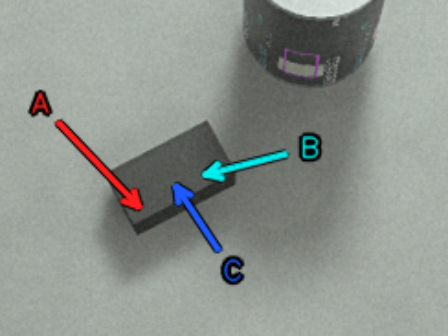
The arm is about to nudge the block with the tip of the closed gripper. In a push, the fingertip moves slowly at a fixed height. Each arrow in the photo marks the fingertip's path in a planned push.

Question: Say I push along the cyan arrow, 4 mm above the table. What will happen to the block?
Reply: It slides along with almost no turn.

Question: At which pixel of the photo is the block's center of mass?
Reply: [171, 178]

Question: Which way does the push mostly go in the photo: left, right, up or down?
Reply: left

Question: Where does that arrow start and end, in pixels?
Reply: From [285, 154] to [205, 174]
